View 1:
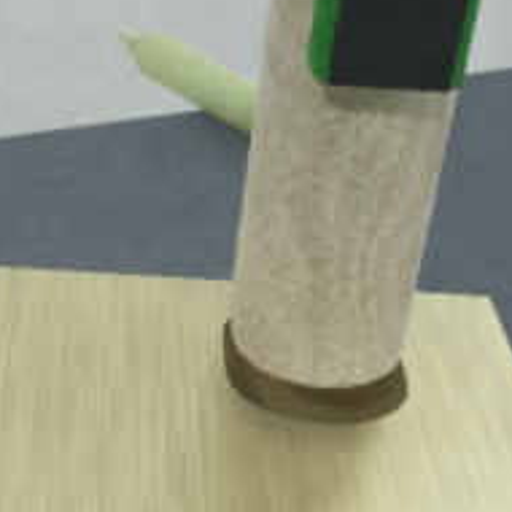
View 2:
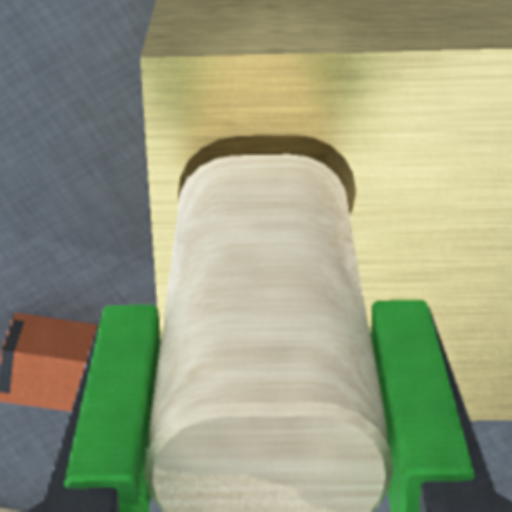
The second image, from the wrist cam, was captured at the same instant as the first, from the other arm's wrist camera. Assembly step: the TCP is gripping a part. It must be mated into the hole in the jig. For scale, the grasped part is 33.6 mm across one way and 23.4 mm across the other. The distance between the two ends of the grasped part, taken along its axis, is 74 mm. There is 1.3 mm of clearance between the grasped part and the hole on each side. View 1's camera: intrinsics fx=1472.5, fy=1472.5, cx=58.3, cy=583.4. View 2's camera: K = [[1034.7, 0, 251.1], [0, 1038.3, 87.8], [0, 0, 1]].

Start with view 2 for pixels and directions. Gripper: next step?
It's lined up and straight, so guide it straight in.
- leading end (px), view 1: (311, 333)
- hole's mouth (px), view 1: (313, 358)
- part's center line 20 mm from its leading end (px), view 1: (334, 201)
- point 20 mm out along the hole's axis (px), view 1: (335, 229)
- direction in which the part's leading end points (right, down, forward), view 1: [-0.05, 0.79, 0.61]
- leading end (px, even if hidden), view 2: (262, 205)
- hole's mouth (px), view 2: (266, 193)
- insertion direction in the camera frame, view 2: [0.00, -0.39, 0.92]
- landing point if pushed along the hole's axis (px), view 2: (262, 196)
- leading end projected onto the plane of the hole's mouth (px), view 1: (307, 355)
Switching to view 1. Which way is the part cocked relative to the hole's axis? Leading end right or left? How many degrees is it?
0°
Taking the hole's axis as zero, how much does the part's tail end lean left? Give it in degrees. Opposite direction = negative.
0
